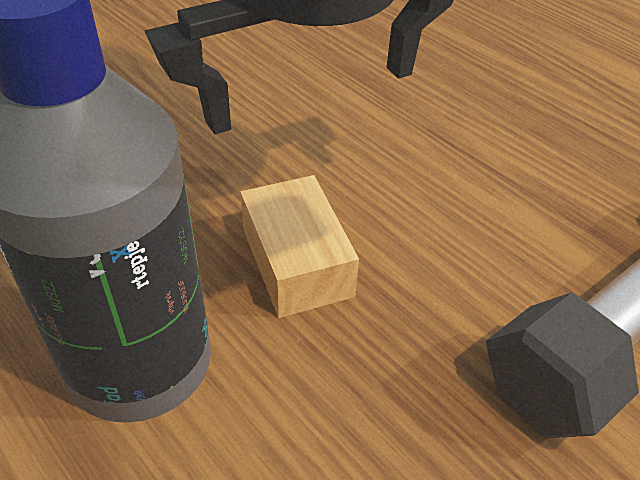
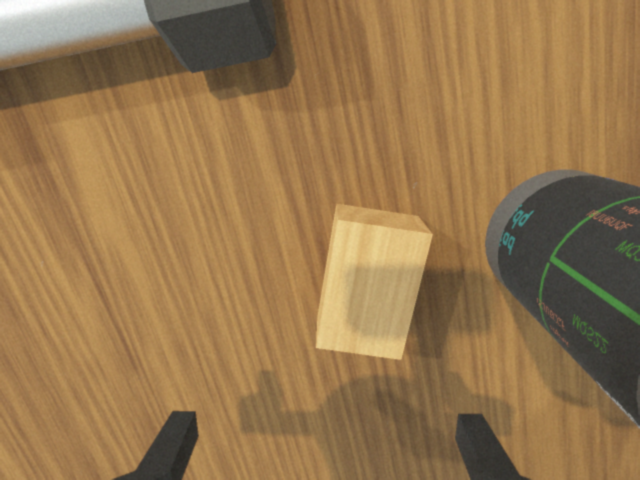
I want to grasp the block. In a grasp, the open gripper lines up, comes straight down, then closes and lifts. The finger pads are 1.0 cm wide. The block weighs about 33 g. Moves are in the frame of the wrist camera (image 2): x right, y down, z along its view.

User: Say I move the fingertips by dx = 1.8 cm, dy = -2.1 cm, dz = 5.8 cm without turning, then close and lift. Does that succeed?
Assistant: Yes
